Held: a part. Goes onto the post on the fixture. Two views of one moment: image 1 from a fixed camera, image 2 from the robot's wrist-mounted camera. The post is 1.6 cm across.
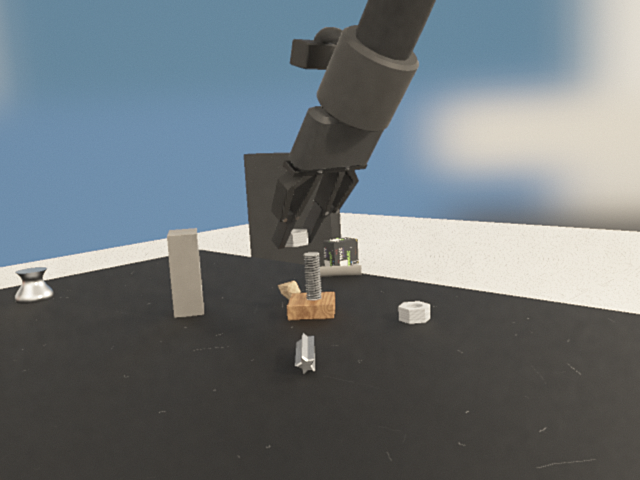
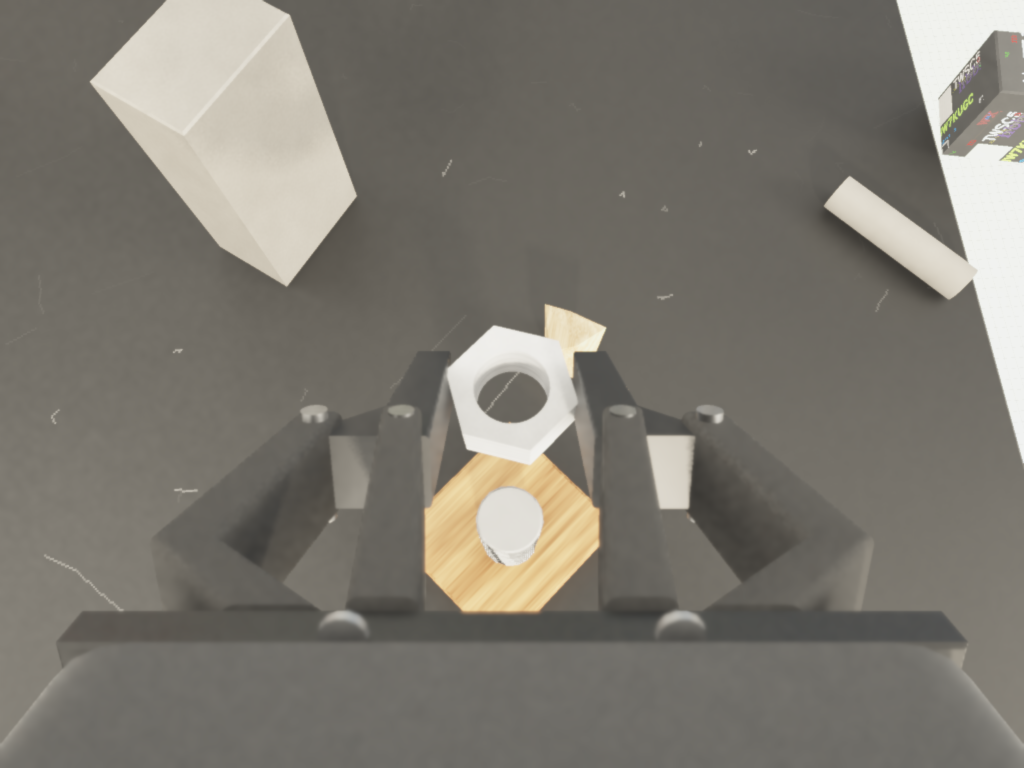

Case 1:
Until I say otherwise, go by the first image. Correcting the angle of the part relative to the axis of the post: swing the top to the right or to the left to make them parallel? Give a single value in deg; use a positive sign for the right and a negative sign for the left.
2
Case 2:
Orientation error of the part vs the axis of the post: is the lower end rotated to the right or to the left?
Right
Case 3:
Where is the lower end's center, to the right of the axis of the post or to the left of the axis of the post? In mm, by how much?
Left, 15.7 mm
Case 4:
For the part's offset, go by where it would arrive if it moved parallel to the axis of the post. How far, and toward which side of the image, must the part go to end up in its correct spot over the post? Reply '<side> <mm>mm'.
right 15.7mm
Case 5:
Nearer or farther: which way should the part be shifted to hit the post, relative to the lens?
Nearer
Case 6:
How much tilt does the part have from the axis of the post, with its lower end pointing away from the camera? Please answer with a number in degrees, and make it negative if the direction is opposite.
-1
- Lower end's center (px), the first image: (295, 244)
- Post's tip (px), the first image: (311, 253)
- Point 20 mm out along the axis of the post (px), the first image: (310, 233)
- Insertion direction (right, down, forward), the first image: [0.06, 0.99, 0.16]
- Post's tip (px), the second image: (509, 519)
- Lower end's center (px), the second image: (512, 405)
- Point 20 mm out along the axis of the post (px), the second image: (509, 507)
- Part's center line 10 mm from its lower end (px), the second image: (511, 391)
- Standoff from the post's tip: 6.7 mm
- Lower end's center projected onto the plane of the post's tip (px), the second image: (512, 412)
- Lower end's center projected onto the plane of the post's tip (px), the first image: (295, 251)
